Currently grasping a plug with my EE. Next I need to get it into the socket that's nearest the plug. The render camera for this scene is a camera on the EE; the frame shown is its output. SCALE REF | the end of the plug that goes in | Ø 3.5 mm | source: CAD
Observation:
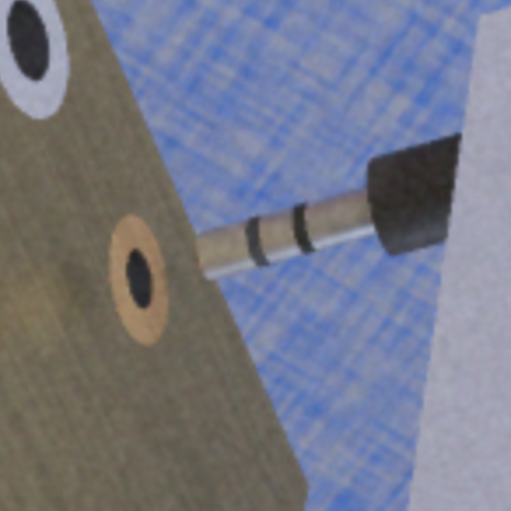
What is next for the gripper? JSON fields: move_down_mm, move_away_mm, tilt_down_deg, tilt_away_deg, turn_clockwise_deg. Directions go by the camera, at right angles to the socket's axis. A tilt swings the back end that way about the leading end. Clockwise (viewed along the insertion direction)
{"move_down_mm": 0.3, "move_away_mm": -0.1, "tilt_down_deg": 0, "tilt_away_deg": 0, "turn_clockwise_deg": 0}

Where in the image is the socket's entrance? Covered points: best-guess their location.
(139, 279)

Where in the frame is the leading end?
(201, 257)

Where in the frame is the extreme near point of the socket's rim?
(126, 282)

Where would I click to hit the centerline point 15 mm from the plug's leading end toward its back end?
(397, 202)

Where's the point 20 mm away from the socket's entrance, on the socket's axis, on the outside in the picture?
(400, 206)

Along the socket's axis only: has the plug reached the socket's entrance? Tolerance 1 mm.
no

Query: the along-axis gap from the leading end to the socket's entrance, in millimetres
4.8 mm

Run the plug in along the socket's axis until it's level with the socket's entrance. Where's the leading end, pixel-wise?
(139, 274)

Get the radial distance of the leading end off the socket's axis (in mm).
0.3 mm
